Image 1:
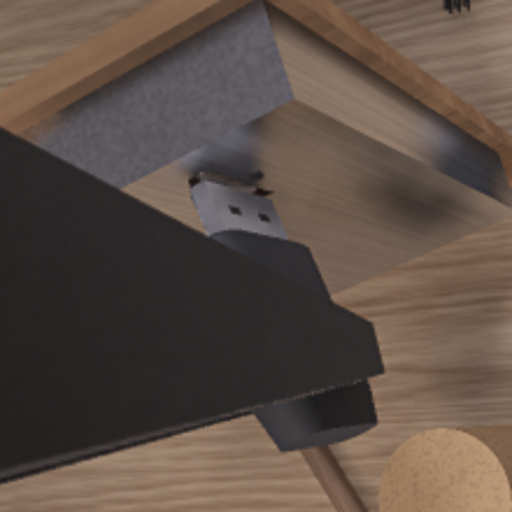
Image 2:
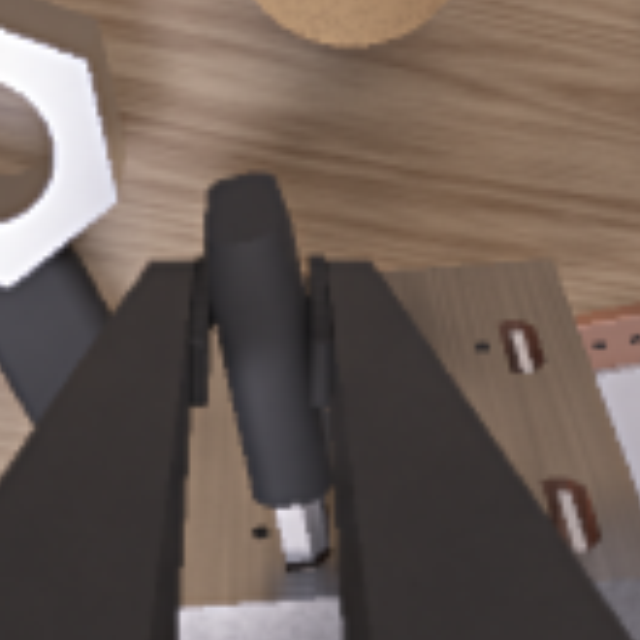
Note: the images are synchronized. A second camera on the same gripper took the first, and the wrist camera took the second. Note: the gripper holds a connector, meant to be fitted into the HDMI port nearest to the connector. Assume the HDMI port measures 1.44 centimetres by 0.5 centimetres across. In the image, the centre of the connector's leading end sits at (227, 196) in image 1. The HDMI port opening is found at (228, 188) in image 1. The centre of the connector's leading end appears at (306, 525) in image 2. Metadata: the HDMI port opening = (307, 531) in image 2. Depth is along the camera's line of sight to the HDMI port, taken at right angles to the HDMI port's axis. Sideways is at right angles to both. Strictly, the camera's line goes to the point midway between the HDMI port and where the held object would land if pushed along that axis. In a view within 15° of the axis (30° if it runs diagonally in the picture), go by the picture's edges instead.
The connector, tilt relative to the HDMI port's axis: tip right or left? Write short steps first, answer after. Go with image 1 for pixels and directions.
Tip at (227, 196)
30 mm back along its center line: (306, 377)
If it were straight, that would be at (288, 385)
The difference has a component of 19.7 px right
At about 7.37 px/mm, that's 19.7 / 7.37 = 2.7 mm
Its back end leans asin(2.7 / 30) = 5° that way, so its tip points left
Answer: Left

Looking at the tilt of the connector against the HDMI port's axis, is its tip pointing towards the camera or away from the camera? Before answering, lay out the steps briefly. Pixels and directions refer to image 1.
Tip at (227, 196)
30 mm back along its center line: (306, 377)
If it were straight, that would be at (288, 385)
The difference has a component of 2.0 px towards the camera
At about 1.3 px/mm, that's 2.0 / 1.3 = 1.5 mm
Its back end leans asin(1.5 / 30) = 3° that way, so its tip points away from the camera
Answer: Away
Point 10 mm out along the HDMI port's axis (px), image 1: (248, 250)
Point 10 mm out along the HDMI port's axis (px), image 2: (301, 456)
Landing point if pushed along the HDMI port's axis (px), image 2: (307, 535)
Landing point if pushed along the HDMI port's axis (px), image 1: (224, 187)

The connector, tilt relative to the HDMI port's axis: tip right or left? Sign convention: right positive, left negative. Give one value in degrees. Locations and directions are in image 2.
6
